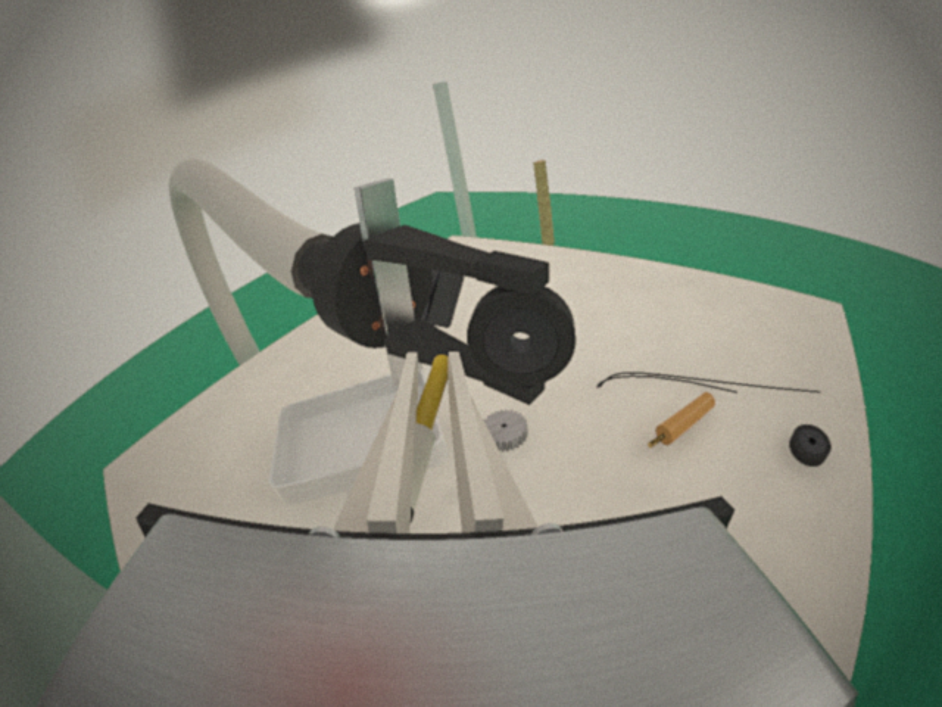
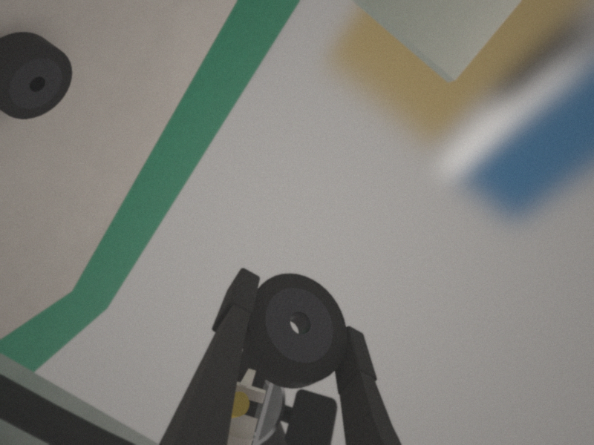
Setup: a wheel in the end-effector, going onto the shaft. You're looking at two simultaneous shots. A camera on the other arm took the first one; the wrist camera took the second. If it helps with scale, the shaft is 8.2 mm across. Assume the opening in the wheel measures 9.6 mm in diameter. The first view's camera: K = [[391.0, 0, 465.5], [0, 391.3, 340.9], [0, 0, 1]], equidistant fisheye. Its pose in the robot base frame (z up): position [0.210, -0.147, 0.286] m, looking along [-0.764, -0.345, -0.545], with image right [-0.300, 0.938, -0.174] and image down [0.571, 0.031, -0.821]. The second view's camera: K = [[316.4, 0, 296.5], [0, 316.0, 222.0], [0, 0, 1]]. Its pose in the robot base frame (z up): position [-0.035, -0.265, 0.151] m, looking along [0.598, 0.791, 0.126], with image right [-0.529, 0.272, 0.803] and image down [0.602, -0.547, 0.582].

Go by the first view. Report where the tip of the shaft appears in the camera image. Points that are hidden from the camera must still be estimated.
(443, 362)

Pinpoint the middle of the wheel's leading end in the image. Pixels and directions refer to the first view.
(520, 343)

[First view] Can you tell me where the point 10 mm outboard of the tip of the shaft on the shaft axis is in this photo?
(447, 349)

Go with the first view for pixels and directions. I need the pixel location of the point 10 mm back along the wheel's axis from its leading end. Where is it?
(522, 331)

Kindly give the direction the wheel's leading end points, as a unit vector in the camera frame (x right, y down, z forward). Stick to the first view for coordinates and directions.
[-0.19, 0.52, -0.83]

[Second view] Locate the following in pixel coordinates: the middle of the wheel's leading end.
(288, 331)

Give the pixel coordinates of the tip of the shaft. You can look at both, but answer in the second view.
(239, 403)

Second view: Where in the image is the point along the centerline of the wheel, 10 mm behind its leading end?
(298, 324)

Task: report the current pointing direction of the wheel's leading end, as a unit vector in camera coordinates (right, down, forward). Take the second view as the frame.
[-0.44, 0.57, 0.70]

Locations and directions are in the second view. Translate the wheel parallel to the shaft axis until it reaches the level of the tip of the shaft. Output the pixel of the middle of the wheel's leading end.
(285, 333)

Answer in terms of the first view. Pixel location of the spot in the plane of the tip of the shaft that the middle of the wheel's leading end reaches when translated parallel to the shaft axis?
(520, 347)

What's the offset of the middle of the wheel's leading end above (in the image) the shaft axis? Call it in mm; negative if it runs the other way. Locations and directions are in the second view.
+17

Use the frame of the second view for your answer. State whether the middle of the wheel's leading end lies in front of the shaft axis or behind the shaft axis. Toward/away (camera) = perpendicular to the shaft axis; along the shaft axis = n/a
Behind

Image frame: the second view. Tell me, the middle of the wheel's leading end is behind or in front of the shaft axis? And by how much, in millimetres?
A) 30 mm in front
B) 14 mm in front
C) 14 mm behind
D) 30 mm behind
D

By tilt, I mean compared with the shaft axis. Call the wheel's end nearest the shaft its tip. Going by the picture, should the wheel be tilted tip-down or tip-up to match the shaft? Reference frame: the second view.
tip-up

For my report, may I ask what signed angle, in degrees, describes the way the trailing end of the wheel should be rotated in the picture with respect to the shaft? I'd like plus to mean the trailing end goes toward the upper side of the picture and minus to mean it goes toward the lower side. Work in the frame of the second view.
-3.5°

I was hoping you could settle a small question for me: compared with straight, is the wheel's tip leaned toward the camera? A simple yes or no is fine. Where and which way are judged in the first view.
Yes

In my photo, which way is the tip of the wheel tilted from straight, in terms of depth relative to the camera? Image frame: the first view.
Toward the camera
